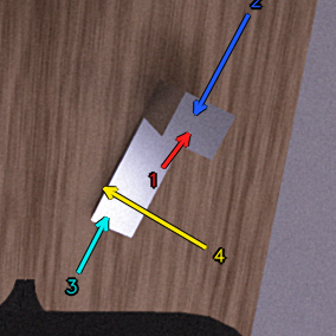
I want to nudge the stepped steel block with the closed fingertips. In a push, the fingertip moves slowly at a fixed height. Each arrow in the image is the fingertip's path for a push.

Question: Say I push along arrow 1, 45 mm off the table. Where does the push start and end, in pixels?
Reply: From [163, 166] to [187, 134]

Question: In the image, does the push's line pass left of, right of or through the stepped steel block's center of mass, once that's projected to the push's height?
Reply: Through it

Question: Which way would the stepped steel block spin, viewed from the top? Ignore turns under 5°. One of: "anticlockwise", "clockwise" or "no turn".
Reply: no turn
